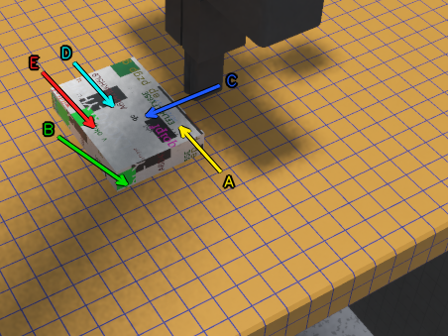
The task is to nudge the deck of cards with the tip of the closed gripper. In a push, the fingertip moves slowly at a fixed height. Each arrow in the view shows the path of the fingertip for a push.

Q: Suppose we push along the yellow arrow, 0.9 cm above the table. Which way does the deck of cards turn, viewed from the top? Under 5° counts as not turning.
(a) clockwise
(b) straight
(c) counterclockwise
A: c
